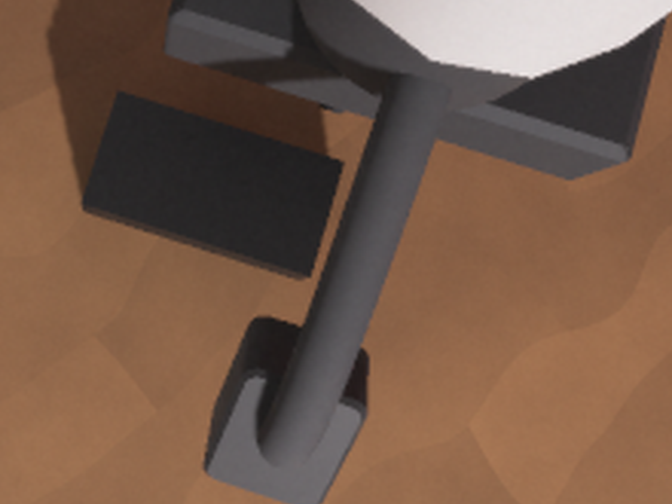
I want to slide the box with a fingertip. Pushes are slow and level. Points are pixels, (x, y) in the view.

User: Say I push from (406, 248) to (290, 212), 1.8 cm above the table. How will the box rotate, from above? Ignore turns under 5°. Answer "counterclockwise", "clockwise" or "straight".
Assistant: straight
